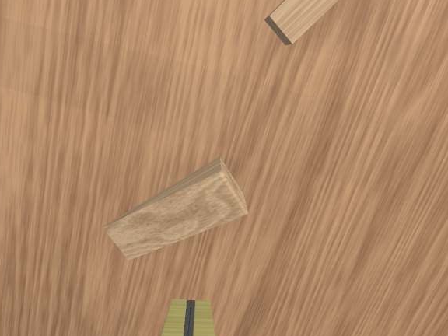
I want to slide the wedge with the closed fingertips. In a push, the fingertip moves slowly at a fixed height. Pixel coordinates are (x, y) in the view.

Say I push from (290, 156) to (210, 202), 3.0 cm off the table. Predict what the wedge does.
It slides along with almost no turn.
